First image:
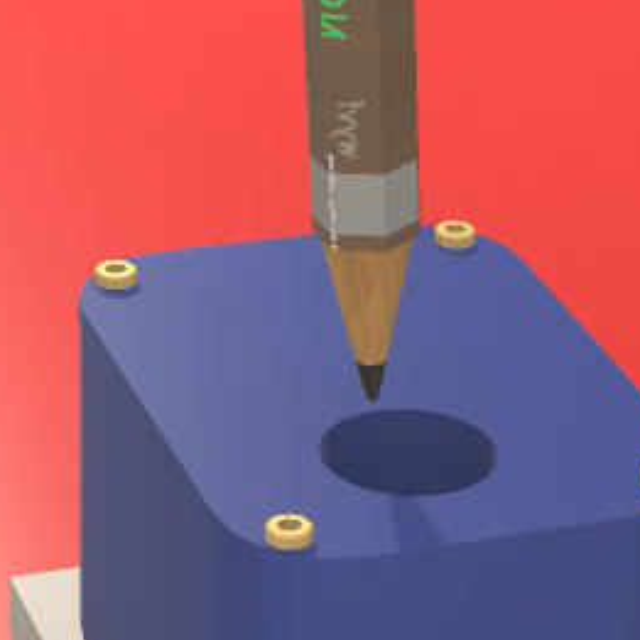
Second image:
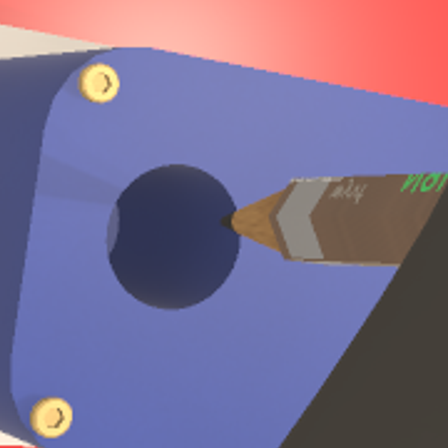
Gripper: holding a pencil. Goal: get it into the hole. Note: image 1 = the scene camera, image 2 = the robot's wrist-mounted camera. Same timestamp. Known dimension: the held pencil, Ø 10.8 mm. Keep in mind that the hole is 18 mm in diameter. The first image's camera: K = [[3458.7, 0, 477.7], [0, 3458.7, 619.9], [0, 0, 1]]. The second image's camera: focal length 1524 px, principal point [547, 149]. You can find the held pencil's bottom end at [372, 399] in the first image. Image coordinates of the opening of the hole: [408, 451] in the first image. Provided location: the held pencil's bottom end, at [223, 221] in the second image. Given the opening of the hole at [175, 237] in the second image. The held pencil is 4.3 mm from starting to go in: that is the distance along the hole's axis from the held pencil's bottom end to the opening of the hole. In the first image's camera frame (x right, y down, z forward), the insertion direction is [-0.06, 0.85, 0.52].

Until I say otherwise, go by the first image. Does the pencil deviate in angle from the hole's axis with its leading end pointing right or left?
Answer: Right
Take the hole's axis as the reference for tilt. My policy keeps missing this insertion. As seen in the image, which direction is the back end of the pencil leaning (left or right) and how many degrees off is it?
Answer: Left, 4.2 degrees
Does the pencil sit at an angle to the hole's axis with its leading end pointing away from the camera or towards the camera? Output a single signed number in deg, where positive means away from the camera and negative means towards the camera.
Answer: -2.2
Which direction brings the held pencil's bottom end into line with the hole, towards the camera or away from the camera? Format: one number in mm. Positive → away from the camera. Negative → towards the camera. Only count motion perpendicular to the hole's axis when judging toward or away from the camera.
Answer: -2.7
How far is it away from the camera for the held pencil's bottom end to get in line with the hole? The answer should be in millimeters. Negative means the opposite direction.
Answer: -2.7
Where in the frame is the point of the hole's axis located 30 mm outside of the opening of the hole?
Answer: [422, 176]
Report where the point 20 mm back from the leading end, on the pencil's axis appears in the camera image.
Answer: [365, 213]
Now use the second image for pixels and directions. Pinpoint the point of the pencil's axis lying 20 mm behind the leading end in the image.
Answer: [317, 221]
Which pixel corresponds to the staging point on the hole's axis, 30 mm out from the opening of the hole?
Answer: [300, 252]
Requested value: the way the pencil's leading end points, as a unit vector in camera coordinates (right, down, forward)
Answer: [-0.69, 0.03, 0.72]
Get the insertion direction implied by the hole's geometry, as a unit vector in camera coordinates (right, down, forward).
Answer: [-0.64, -0.01, 0.77]
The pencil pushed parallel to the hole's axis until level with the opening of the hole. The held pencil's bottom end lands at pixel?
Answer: [207, 220]
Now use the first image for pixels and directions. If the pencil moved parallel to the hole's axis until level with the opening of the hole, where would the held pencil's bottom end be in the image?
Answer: [370, 436]
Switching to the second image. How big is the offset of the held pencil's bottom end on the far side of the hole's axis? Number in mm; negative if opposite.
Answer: 4.0
